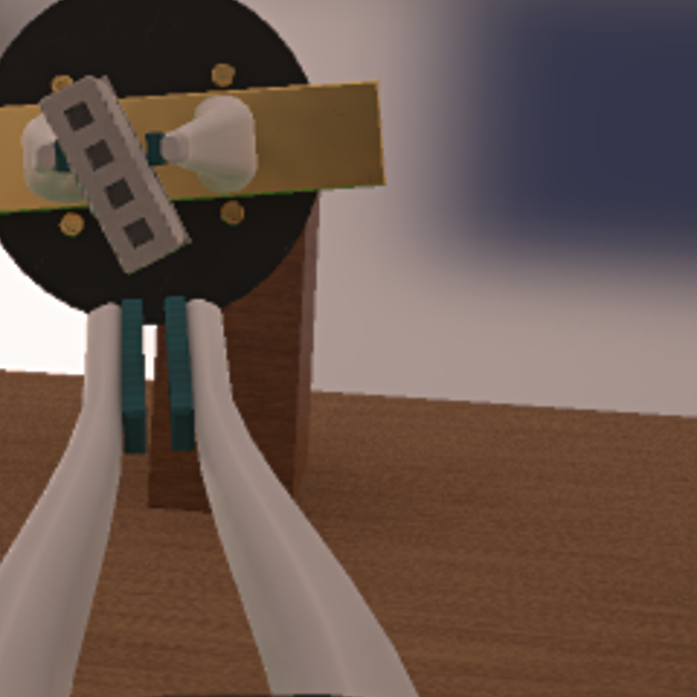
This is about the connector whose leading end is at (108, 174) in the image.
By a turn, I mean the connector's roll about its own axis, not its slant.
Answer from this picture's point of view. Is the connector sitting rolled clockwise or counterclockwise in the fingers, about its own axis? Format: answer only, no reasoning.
counterclockwise

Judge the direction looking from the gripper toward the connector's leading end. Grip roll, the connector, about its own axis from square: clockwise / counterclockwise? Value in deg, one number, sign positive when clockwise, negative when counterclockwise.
23

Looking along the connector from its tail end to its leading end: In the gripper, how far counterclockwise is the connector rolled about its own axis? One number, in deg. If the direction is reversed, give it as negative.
-23
